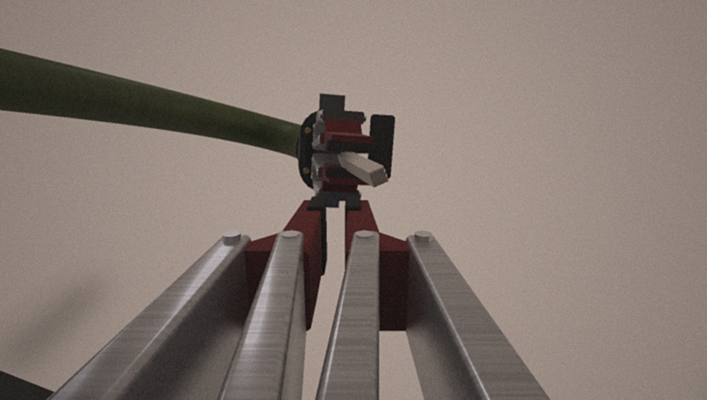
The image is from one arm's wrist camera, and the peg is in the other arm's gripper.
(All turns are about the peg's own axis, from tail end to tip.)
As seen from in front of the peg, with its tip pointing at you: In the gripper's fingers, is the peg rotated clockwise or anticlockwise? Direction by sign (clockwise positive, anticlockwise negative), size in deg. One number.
-26

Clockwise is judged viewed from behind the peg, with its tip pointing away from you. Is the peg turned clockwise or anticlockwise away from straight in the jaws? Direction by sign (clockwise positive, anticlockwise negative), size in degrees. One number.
26

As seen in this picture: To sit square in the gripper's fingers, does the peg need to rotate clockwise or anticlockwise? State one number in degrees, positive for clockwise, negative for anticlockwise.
26
